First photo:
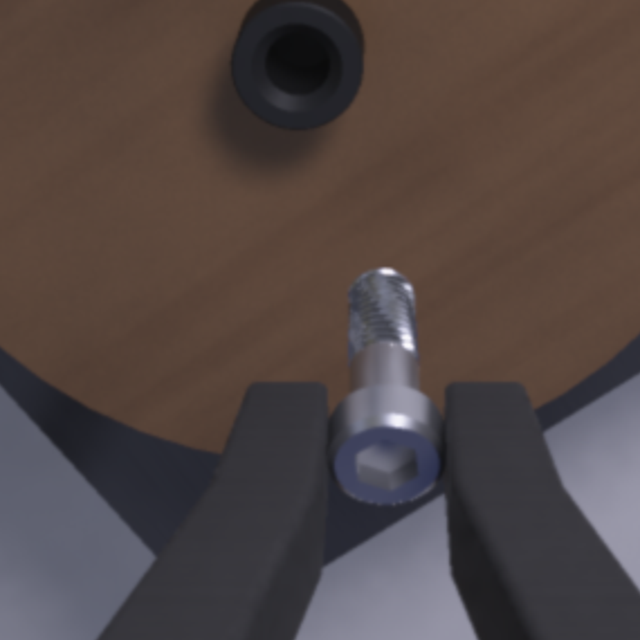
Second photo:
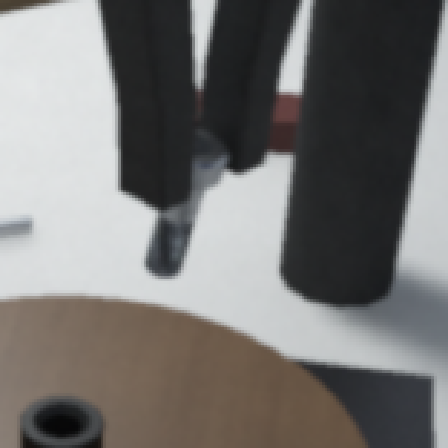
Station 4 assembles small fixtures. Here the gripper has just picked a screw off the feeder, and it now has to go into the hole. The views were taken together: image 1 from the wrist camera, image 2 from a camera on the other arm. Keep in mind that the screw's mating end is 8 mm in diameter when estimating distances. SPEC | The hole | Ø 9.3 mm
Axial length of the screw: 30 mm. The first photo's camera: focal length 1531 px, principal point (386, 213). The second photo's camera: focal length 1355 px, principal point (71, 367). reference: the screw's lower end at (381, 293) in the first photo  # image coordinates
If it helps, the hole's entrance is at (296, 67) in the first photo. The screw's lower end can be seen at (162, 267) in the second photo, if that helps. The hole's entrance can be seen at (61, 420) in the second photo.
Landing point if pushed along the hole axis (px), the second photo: (150, 431)
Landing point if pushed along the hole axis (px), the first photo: (382, 172)
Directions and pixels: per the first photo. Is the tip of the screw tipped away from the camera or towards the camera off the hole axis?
Towards
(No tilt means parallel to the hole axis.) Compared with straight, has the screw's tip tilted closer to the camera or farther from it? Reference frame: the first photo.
Closer to the camera.
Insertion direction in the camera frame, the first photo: [0.00, -0.36, 0.93]
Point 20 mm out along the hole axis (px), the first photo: (288, 110)
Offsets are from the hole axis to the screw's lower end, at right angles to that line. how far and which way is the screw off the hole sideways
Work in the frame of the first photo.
13.5 mm right
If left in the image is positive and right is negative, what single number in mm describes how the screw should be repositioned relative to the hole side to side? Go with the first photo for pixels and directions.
+13.5 mm
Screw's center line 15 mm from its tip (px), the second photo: (179, 208)
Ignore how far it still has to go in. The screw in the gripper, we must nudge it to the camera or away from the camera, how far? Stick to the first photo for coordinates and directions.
To the camera, 14.5 mm.
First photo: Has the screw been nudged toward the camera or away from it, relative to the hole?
Away from it
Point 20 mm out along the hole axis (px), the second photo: (63, 347)
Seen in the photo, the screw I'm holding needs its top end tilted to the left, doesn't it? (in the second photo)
Yes
